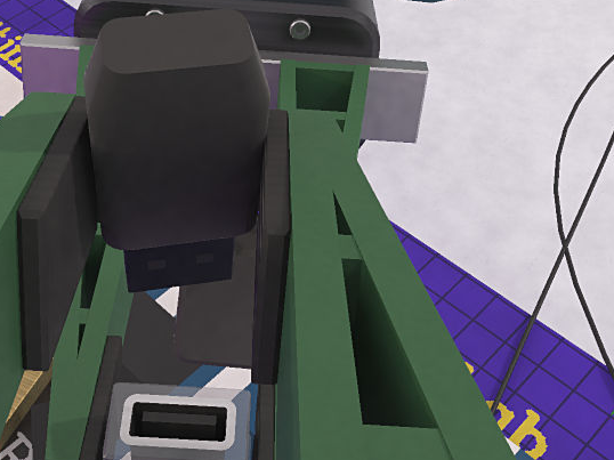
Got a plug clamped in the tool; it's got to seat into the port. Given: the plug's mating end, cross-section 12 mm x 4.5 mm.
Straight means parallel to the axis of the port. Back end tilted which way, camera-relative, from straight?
Toward the camera.
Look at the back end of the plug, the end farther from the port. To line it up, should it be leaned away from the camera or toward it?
Away
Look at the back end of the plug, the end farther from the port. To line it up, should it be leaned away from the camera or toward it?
Away
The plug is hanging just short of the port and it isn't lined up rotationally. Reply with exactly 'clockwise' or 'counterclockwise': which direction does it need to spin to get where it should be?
clockwise
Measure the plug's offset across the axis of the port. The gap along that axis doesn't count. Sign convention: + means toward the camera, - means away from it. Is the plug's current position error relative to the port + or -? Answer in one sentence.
The error is -.
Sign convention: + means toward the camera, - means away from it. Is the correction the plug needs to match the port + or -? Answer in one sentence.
The correction is +.
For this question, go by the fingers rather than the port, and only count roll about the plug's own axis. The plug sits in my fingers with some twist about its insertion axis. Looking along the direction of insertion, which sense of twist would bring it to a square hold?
Clockwise
